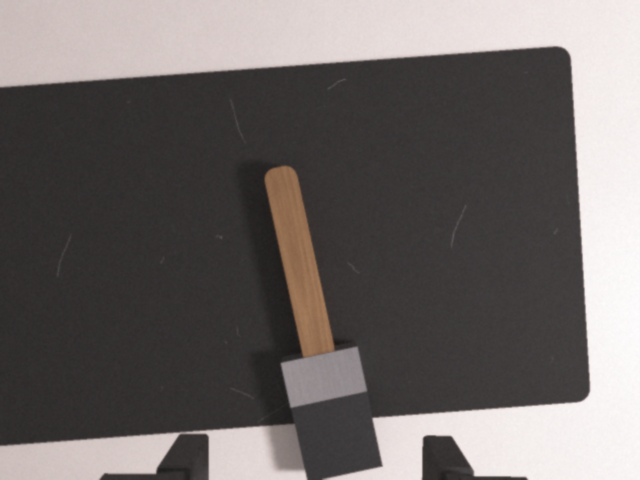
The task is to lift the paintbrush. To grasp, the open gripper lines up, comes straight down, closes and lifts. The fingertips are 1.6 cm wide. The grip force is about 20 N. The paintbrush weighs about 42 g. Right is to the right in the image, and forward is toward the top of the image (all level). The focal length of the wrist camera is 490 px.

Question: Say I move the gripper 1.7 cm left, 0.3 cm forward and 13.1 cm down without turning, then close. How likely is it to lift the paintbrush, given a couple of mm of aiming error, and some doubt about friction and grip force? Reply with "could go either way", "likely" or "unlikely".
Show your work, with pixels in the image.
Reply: Open fingertips: (229, 348) and (343, 349)
Their height above the table: 0.7 cm
Way in: a finger hits the paintbrush at (345, 366).
Answer: unlikely
